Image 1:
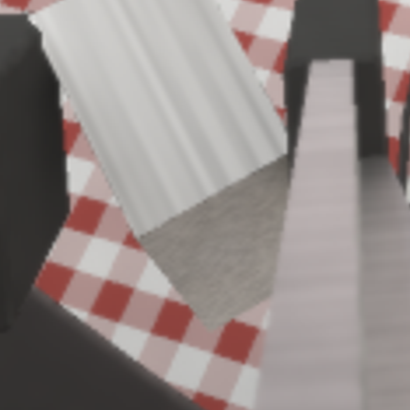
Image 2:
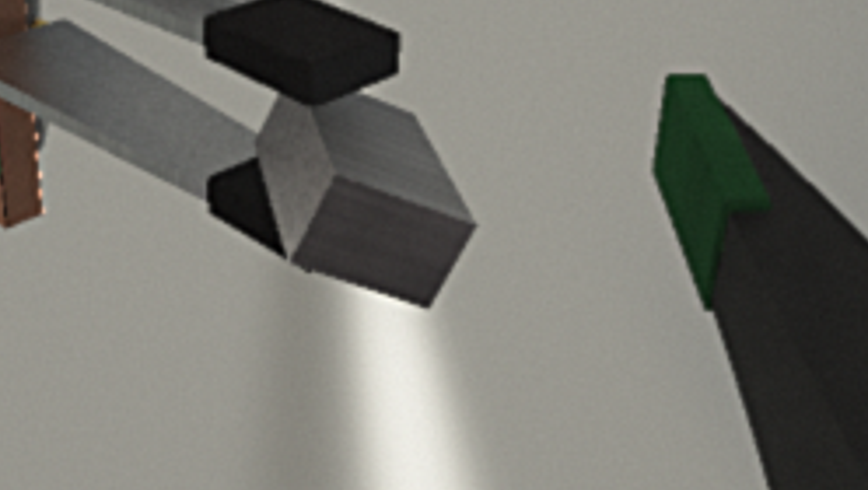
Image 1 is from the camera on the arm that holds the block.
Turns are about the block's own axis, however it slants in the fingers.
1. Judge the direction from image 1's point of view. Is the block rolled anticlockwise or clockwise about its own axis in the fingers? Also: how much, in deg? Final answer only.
25 degrees anticlockwise
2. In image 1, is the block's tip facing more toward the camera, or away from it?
away
